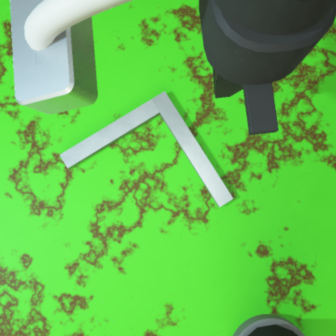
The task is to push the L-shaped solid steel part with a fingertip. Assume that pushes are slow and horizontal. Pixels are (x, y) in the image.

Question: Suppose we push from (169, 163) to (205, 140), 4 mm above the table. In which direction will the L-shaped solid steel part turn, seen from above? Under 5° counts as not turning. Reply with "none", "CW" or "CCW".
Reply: CCW
